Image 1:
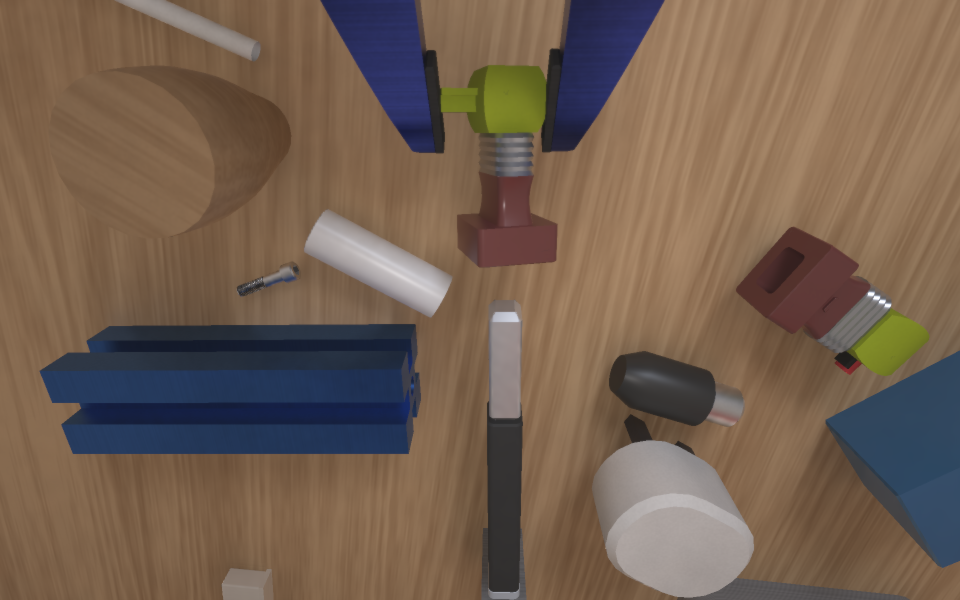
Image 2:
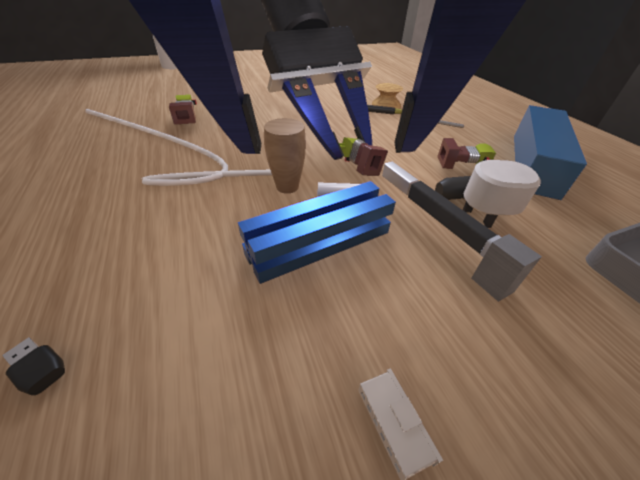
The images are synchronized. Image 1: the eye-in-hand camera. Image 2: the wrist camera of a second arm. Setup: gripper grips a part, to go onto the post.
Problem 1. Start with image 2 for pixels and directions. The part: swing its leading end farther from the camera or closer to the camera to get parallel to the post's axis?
farther
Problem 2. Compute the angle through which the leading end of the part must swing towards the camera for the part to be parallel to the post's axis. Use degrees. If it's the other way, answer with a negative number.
-3
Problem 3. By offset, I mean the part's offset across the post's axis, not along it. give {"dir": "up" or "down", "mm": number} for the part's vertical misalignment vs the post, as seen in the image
{"dir": "down", "mm": 2.1}
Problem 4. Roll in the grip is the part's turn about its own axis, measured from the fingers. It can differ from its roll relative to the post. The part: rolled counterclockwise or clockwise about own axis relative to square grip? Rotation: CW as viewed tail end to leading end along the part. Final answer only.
counterclockwise
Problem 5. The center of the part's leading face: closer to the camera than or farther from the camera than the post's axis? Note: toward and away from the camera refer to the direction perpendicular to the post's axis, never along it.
farther
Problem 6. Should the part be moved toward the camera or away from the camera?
toward the camera
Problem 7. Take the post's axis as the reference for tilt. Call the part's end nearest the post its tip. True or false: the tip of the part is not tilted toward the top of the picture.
False
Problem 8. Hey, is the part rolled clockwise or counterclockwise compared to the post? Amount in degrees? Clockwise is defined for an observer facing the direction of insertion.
counterclockwise, 17°
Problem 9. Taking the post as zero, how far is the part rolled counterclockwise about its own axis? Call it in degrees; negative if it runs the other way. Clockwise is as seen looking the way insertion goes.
17
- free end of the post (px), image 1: (505, 305)
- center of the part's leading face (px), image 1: (504, 254)
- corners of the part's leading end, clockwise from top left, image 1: (456, 247), (525, 243), (558, 262), (478, 268)
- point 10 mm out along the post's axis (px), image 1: (505, 272)
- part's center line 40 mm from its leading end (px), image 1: (505, 98)
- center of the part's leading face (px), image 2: (375, 163)
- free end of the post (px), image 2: (386, 167)
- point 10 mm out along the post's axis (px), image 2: (378, 162)
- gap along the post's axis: 14.2 mm
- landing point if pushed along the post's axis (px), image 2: (385, 170)
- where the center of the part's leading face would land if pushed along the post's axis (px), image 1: (504, 302)
